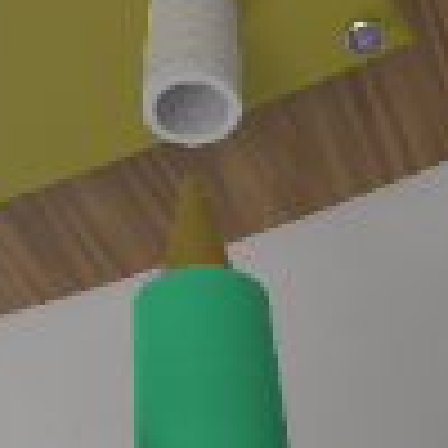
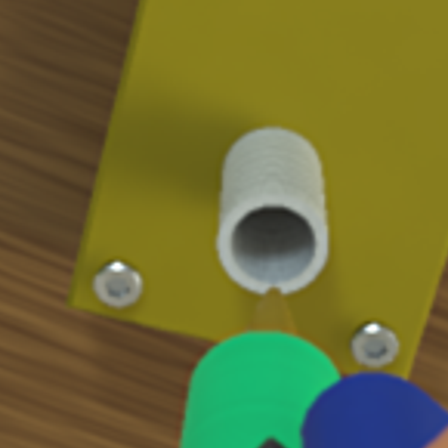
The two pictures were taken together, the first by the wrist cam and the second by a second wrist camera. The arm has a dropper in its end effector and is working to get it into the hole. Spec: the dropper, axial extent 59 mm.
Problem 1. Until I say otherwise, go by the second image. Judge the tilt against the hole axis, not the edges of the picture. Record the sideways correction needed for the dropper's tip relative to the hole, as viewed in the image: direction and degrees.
Left, 2°
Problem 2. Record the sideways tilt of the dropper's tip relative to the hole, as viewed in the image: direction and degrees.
Right, 2°
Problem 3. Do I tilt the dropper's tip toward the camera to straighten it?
No.
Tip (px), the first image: x=191, y=178
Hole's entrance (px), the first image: x=191, y=110
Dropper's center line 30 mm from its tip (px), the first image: x=209, y=409
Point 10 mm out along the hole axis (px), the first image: x=191, y=171
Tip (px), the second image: x=273, y=294
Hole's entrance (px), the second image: x=273, y=244
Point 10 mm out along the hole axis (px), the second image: x=273, y=288
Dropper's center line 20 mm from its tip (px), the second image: x=265, y=413
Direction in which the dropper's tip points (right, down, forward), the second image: [0.06, -0.33, 0.94]
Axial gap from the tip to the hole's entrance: 11.1 mm
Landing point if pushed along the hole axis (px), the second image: x=273, y=244
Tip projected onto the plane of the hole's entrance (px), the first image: x=191, y=110
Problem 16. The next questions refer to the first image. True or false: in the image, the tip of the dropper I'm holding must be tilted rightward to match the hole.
True
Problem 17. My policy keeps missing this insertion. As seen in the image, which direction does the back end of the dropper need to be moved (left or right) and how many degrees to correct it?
Left, 3 degrees
